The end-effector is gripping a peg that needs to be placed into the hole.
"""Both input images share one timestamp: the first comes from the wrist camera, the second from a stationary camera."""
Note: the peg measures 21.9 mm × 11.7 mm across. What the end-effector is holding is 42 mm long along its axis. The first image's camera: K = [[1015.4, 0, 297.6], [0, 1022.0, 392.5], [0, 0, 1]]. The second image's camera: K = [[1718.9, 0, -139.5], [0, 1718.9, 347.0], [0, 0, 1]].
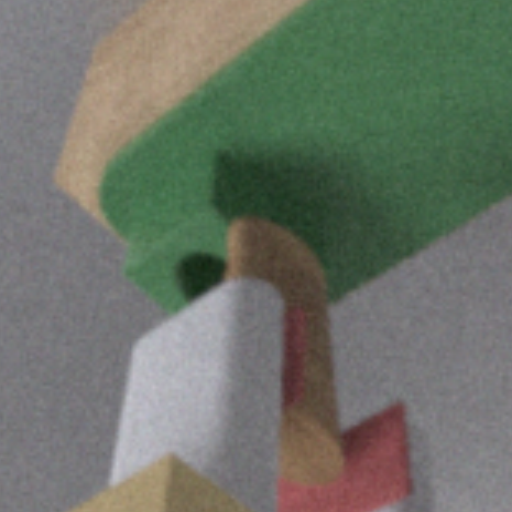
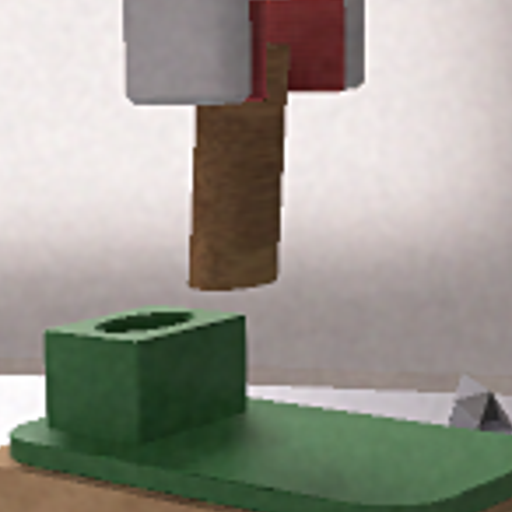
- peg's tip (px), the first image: (278, 263)
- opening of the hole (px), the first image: (227, 297)
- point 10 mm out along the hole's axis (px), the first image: (224, 333)
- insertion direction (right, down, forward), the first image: [0.01, -0.71, 0.70]
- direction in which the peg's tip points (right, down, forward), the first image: [-0.04, -0.68, 0.74]
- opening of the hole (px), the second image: (145, 321)
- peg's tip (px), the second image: (233, 281)
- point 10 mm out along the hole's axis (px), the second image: (144, 269)
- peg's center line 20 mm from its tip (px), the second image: (238, 172)
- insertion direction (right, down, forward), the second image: [0.06, 0.98, 0.18]
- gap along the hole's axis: 8.2 mm
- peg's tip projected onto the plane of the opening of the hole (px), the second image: (234, 325)
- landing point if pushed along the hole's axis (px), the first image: (279, 234)

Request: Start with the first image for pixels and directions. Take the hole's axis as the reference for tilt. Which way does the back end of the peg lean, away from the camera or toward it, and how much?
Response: Toward the camera, 3 degrees.

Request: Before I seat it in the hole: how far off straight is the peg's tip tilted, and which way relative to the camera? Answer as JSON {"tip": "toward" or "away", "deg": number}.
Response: {"tip": "away", "deg": 3}

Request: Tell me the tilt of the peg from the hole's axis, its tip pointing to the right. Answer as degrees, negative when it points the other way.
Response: -2

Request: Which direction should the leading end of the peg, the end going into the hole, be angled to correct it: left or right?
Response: right

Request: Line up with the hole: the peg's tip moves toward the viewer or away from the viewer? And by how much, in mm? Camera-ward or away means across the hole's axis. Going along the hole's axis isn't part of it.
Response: away, 15.1 mm
